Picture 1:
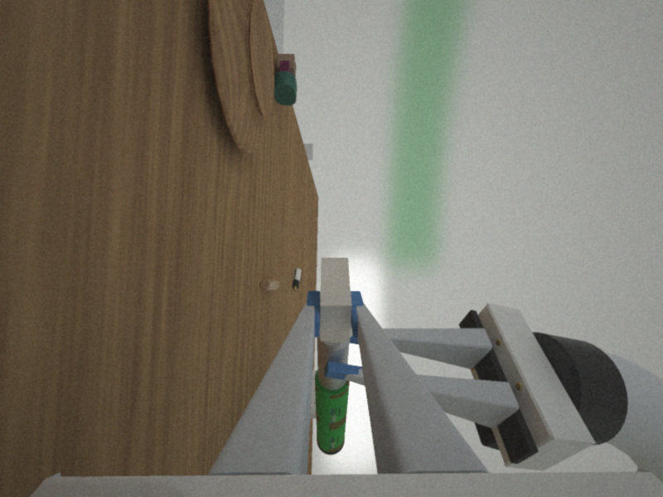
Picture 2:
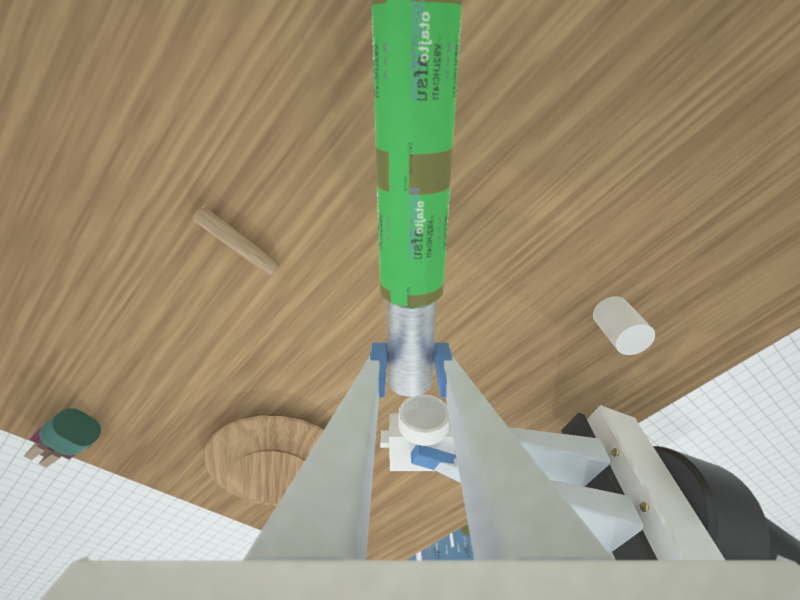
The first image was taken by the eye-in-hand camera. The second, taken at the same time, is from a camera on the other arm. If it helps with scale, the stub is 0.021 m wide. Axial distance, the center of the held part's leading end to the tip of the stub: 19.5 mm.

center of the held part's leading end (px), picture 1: (334, 324)
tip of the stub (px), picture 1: (333, 334)
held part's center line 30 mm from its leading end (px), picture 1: (335, 287)
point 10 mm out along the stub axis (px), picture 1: (333, 324)
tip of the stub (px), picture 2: (410, 383)
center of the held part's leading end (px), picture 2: (424, 412)
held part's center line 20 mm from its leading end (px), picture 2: (423, 439)
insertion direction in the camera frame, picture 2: [0.00, -0.85, -0.53]
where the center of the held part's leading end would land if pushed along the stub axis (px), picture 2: (425, 383)
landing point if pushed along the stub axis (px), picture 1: (333, 344)
